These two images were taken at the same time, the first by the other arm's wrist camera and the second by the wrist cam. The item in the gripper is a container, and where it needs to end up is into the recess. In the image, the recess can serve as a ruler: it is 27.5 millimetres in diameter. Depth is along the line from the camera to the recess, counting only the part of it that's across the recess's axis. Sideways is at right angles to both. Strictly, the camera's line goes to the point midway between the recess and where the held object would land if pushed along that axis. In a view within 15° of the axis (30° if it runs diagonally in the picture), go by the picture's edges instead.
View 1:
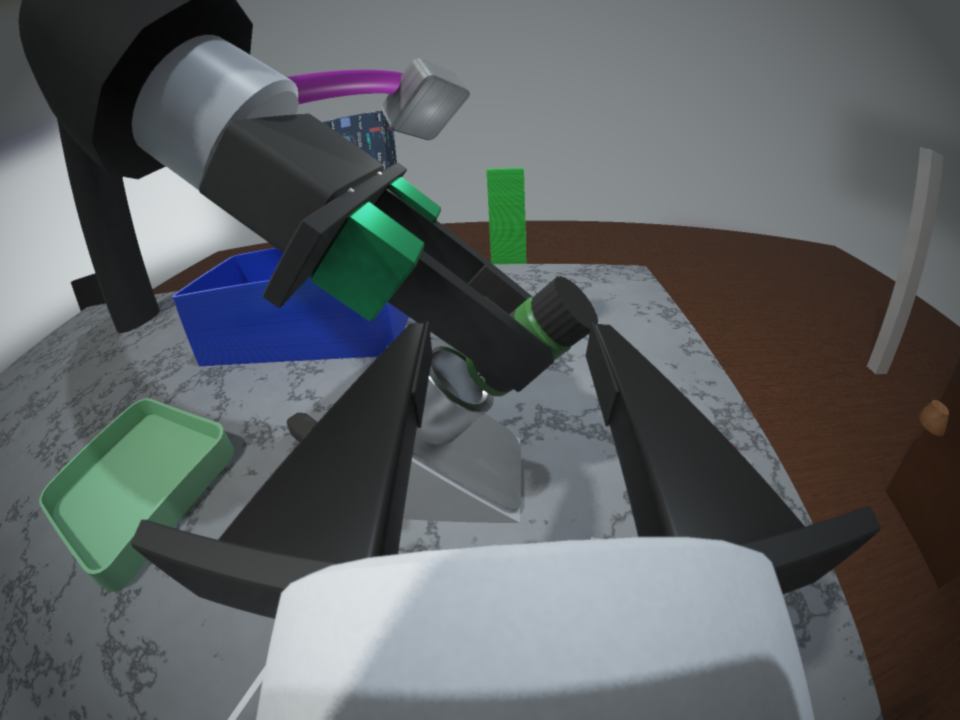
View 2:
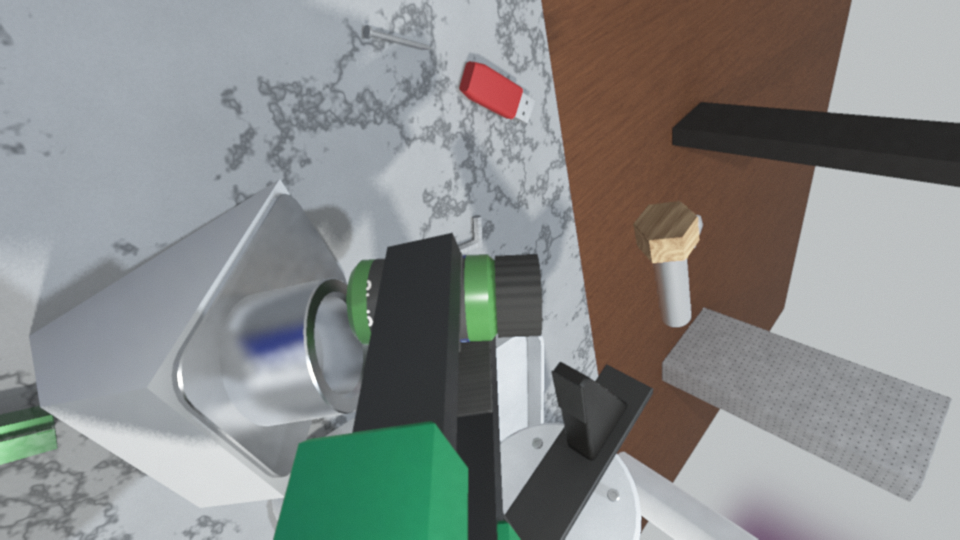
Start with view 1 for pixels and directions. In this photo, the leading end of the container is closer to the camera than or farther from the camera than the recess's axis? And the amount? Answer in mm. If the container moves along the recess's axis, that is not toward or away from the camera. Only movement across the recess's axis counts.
farther, 8.7 mm
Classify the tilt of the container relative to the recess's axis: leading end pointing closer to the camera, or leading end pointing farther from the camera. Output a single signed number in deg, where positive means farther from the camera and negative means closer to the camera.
11
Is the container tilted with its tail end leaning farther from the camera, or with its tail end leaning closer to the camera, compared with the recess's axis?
closer
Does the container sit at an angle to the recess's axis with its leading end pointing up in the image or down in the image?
up
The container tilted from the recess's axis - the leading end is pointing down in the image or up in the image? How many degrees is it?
up, 4 deg
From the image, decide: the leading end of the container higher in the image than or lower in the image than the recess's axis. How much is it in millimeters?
lower, 7.4 mm
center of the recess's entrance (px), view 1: (459, 374)
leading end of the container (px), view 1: (486, 373)
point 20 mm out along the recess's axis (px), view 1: (491, 342)
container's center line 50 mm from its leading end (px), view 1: (573, 305)
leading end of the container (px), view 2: (358, 302)
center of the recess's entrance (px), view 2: (344, 343)
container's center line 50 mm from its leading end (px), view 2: (532, 295)
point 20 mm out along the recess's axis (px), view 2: (410, 331)
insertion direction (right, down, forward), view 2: [-0.96, 0.20, 0.18]
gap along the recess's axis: 4.8 mm
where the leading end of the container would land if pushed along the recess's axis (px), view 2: (343, 305)
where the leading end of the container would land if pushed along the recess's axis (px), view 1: (478, 379)
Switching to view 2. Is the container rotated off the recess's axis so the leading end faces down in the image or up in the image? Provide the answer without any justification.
up
